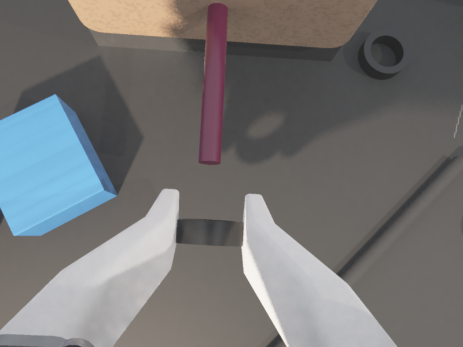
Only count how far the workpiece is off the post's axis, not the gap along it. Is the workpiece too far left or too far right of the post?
right
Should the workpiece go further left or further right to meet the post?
left
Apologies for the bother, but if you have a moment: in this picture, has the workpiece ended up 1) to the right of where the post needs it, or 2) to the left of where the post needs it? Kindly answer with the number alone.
1
